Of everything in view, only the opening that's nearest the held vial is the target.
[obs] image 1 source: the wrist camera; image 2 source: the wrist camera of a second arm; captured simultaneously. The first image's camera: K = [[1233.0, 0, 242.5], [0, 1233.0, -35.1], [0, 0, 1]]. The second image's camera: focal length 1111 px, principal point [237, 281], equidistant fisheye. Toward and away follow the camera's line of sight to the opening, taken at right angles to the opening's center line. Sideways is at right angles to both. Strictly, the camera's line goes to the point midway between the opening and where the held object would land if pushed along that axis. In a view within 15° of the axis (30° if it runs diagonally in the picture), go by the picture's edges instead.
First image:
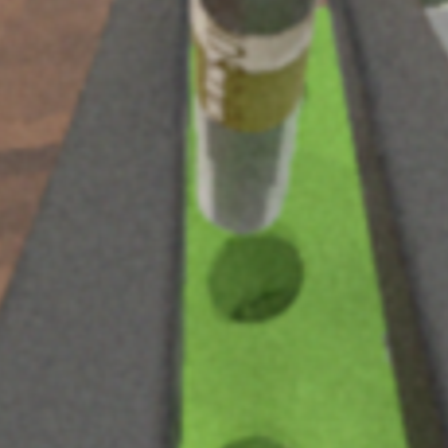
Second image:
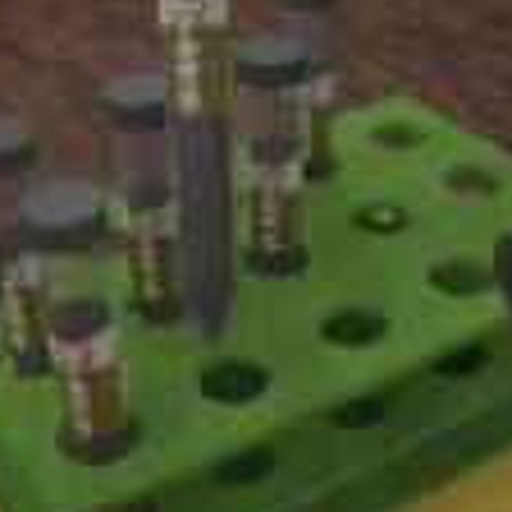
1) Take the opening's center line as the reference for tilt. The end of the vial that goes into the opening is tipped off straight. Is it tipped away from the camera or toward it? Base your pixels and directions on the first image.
away

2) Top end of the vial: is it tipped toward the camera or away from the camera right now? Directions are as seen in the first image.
toward

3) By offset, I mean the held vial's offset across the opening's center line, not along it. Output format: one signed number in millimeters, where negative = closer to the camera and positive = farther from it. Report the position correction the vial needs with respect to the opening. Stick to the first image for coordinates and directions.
-5

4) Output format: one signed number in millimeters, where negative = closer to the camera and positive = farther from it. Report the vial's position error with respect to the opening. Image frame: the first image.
5

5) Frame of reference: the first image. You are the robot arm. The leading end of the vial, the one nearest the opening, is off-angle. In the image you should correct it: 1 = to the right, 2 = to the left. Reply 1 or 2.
1

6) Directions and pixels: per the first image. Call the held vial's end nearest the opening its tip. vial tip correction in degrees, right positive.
8.7
